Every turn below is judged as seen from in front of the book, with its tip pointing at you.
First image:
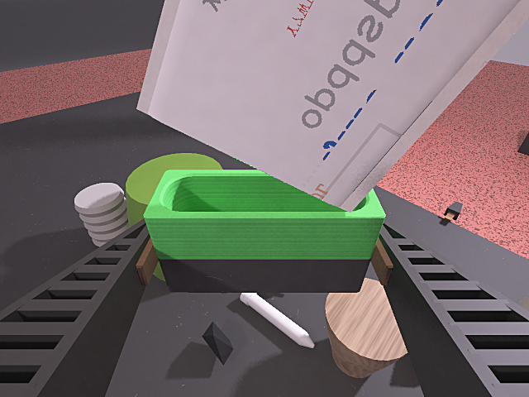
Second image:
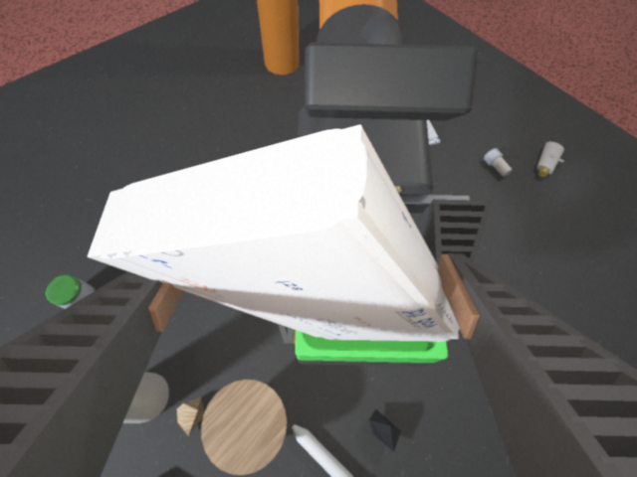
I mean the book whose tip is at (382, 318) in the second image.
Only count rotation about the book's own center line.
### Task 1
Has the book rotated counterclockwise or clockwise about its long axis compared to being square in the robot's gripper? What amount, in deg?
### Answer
Counterclockwise, 4 degrees

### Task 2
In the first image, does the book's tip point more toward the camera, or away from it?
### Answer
Away
